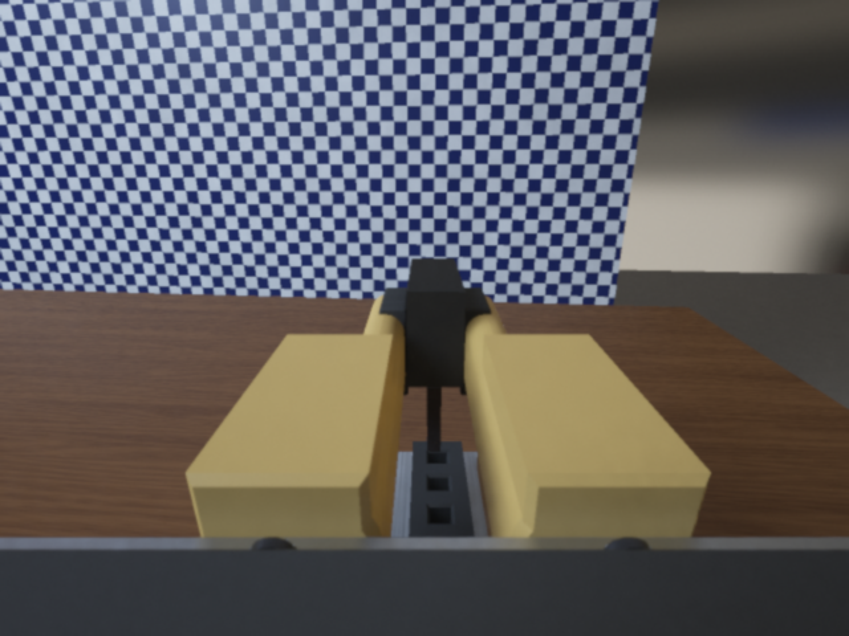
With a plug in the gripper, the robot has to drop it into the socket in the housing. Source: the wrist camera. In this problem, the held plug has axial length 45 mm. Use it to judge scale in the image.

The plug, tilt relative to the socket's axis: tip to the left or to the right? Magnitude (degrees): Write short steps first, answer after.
Tip at (432, 422)
30 mm back along its center line: (433, 325)
If it were straight, that would be at (433, 325)
The difference has a component of 0.3 px to the right
At about 3.72 px/mm, that's 0.3 / 3.72 = 0.1 mm
Its rear end leans asin(0.1 / 30) = 0° that way
=> 0°

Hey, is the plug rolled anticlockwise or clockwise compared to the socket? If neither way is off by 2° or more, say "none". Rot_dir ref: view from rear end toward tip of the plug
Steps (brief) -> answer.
Across its tip, its midline runs from (426, 422) to (438, 422)
Matched to the socket, that would run from (426, 422) to (438, 422)
So it's rolled about 0°
=> none

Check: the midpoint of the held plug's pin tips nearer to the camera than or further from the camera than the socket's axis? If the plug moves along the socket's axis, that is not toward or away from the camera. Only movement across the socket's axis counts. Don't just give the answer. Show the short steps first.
Tip at (432, 422), socket at (439, 482)
Gap along the axis ≈ 16.2 mm
Pushed straight in, it lands at (432, 468)
Its miss has a component of 13.2 px further from the camera
Scale that way ≈ 2.25 px/mm
Offset = 13.2 / 2.25 = 5.9 mm
=> Further

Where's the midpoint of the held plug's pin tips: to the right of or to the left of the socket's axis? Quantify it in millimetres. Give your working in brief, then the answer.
Tip at (432, 422), socket at (439, 482)
Gap along the axis ≈ 16.2 mm
Pushed straight in, it lands at (432, 468)
Its miss has a component of 6.9 px to the left
Scale that way ≈ 3.37 px/mm
Offset = 6.9 / 3.37 = 2.0 mm
=> 2.0 mm left
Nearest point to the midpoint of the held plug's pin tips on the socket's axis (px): (439, 434)
